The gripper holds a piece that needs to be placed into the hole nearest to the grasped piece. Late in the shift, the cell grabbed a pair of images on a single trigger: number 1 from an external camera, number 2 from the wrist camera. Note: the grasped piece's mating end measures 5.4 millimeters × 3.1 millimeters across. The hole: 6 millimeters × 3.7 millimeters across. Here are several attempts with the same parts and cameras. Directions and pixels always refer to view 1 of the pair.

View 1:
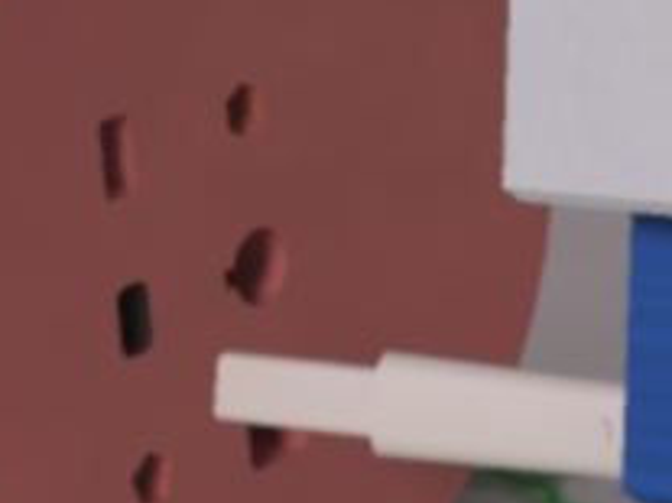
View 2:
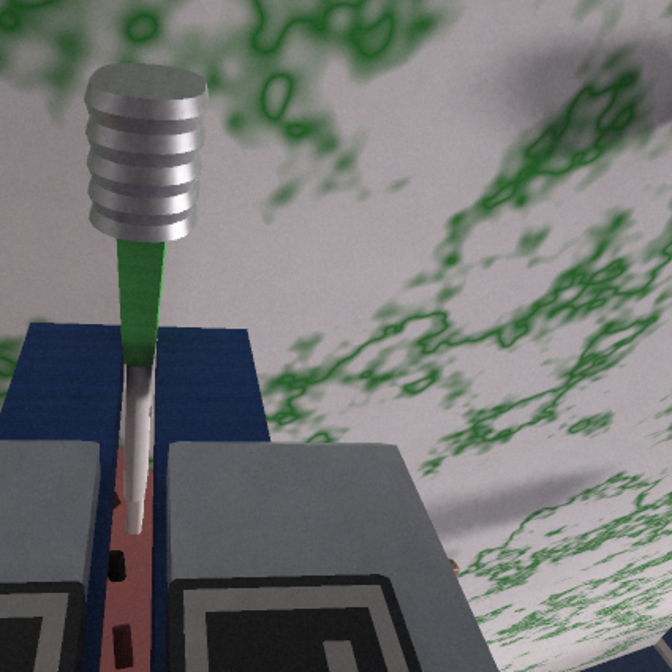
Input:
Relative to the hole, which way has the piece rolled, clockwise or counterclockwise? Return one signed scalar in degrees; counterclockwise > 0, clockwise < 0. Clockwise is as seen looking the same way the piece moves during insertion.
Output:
-15.2
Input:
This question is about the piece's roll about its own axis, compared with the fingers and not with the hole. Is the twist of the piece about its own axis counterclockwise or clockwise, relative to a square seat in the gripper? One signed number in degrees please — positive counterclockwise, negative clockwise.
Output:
-5.5
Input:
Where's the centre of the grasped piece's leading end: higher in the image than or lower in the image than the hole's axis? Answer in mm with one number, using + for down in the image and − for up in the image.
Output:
+4.0
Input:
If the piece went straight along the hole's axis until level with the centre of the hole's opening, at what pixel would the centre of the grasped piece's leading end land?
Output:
(128, 368)
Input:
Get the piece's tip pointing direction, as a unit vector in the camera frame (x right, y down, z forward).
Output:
[-0.93, -0.05, 0.35]
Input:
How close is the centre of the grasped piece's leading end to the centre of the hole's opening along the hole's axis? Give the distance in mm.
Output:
10.6 mm

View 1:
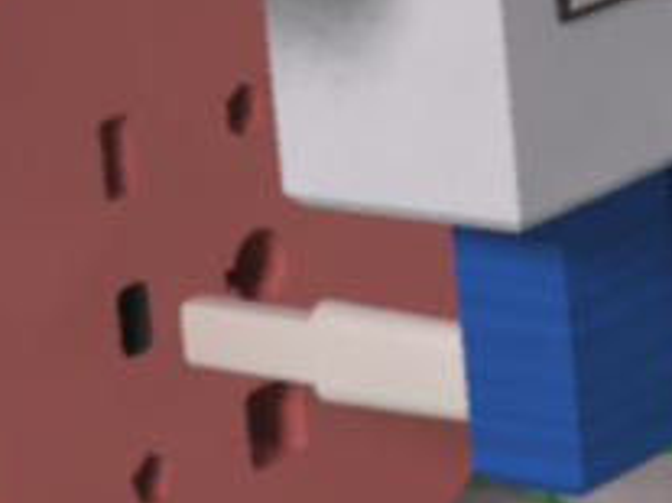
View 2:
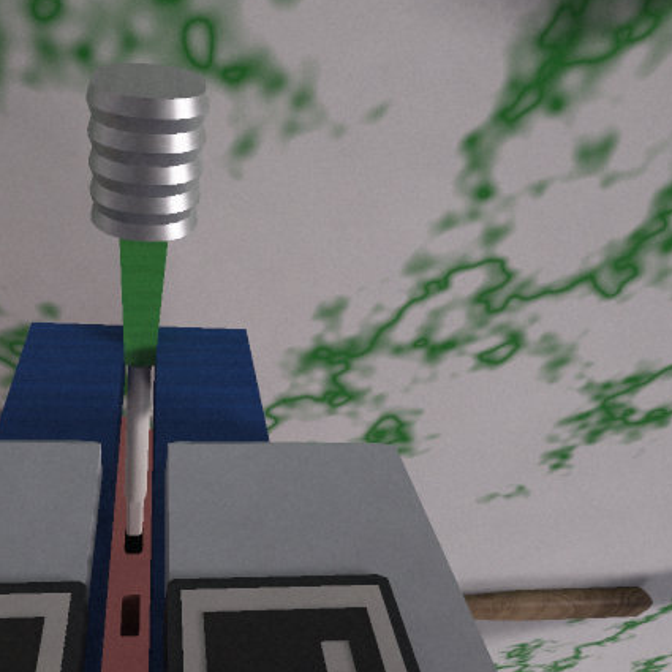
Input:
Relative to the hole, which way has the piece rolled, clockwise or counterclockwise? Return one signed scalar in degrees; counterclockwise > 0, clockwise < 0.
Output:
0.0
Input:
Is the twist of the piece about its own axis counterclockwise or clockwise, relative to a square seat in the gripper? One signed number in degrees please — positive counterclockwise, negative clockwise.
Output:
0.0
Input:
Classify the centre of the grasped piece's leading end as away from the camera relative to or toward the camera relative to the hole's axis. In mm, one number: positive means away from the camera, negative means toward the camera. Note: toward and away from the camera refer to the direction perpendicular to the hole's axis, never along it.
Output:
0.0
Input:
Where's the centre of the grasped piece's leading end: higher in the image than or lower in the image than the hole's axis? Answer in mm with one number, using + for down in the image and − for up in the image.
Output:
0.0
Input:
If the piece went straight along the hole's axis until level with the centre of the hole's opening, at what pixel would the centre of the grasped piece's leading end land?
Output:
(134, 319)
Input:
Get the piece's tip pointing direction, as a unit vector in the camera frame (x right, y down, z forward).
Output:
[-0.81, -0.05, 0.58]
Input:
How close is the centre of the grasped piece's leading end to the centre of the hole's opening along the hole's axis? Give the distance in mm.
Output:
6.7 mm
